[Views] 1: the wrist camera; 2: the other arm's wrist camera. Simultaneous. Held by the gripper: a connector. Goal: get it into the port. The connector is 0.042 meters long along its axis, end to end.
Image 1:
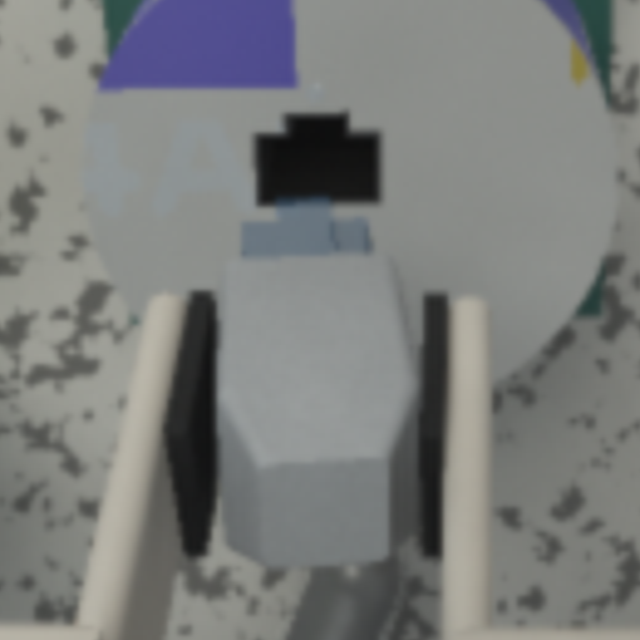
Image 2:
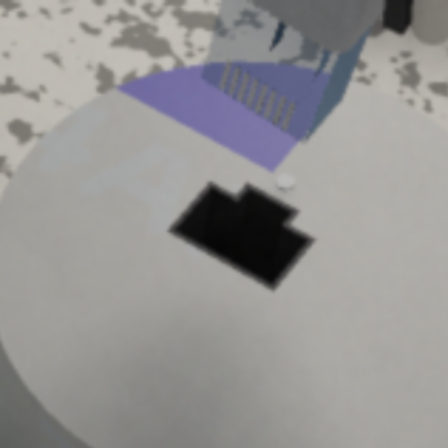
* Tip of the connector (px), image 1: (305, 250)
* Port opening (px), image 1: (318, 168)
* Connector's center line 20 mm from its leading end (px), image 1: (313, 358)
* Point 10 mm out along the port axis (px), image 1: (312, 207)
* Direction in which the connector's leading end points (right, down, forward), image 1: [-0.14, -0.38, 0.91]
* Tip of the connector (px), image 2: (271, 90)
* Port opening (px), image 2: (241, 235)
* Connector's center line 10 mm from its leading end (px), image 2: (297, 10)
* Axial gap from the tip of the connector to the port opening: 20 mm
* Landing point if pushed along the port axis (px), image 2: (242, 234)
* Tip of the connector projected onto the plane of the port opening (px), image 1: (318, 167)
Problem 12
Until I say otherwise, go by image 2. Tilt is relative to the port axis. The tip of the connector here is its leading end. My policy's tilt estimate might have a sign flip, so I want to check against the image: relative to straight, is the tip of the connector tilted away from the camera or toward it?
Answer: The tip is tilted away from the camera.
